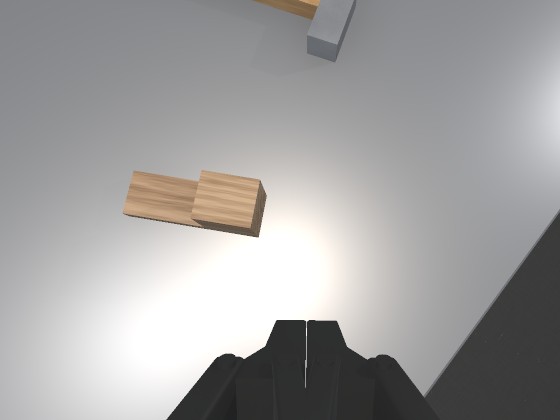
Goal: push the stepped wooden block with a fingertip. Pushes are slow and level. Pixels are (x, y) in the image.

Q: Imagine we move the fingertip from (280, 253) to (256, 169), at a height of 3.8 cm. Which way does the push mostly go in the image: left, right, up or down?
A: up

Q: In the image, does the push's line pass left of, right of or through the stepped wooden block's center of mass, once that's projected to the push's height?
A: Right of it

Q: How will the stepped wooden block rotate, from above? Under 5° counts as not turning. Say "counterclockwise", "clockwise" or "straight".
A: counterclockwise
